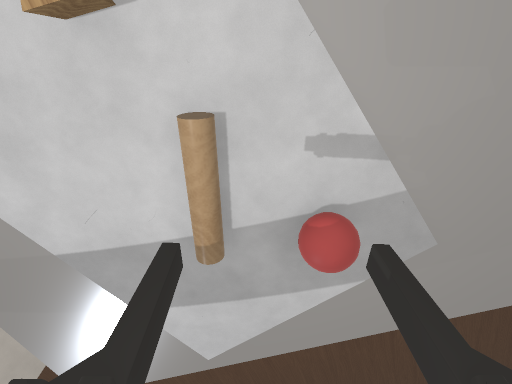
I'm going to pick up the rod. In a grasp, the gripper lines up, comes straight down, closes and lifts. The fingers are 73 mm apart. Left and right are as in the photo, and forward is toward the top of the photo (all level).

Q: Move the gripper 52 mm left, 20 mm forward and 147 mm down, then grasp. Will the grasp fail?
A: No

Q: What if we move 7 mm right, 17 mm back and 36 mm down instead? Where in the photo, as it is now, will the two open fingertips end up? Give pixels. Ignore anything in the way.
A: [214, 235] and [349, 236]

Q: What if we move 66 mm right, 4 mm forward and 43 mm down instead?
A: [324, 193] and [460, 195]

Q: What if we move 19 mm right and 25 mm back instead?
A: [234, 299] and [402, 300]
